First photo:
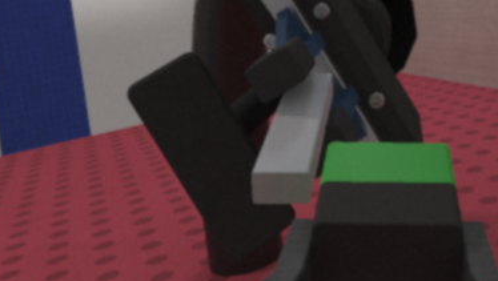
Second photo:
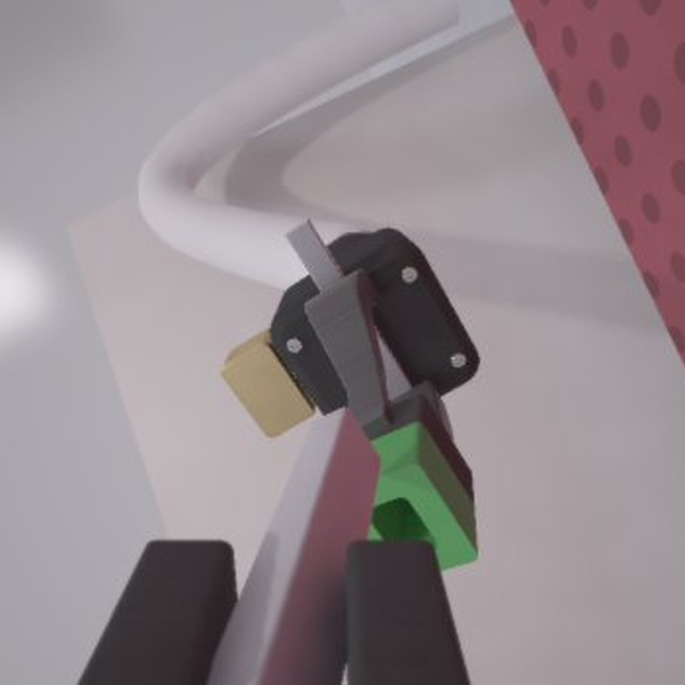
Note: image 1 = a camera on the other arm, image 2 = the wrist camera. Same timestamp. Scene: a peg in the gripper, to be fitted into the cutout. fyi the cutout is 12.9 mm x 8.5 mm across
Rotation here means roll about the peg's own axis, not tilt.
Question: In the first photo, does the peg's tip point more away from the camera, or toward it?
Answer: toward

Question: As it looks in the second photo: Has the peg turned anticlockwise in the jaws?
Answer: yes

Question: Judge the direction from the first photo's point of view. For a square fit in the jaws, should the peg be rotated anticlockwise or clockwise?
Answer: anticlockwise

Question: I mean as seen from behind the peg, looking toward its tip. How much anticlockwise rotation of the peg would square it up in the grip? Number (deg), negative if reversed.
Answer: -32
